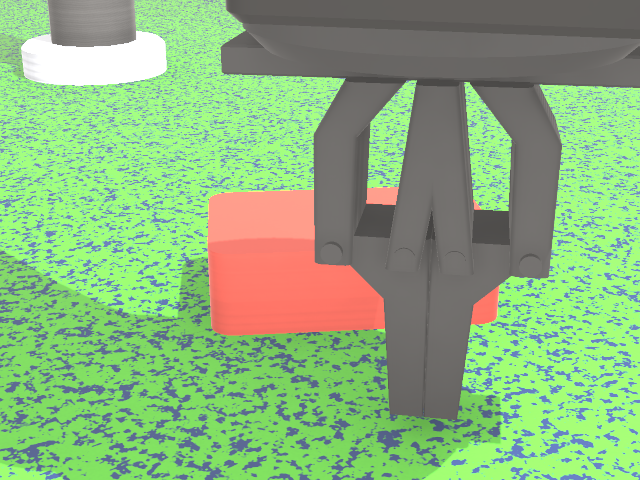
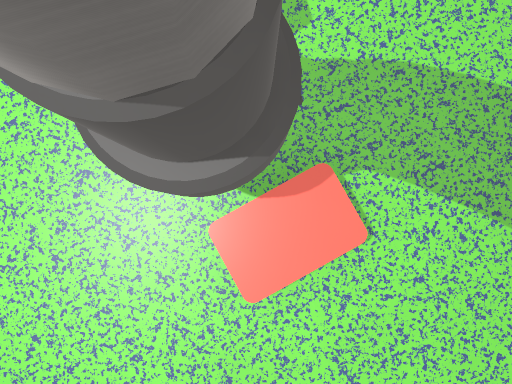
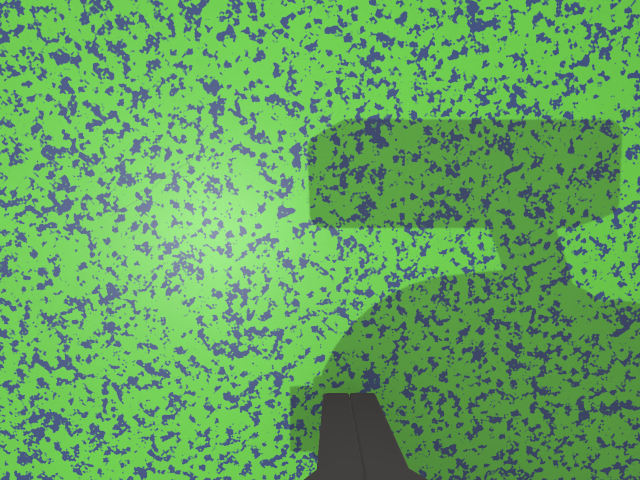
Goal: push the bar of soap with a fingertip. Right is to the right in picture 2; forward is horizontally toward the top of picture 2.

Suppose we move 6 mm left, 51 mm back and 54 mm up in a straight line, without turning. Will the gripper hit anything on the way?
No
